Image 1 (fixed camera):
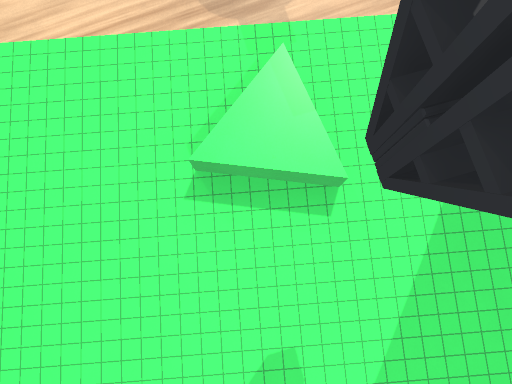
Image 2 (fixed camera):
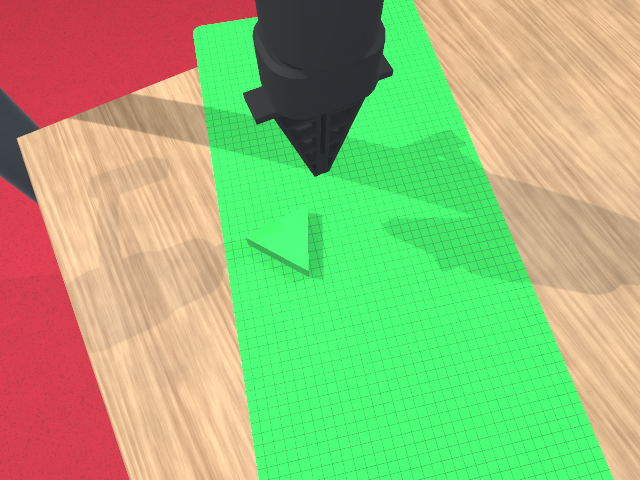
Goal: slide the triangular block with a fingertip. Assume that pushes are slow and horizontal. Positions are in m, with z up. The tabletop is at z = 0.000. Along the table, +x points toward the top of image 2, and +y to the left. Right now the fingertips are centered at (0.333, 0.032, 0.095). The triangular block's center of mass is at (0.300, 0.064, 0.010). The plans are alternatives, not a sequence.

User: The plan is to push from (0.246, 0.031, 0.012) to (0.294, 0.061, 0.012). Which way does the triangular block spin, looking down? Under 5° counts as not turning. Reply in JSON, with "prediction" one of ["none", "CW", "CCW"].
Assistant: {"prediction": "none"}

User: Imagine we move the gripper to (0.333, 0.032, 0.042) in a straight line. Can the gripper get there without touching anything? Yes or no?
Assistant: Yes

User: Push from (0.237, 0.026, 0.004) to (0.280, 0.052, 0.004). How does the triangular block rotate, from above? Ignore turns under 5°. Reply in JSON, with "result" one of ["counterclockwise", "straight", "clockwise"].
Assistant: {"result": "straight"}
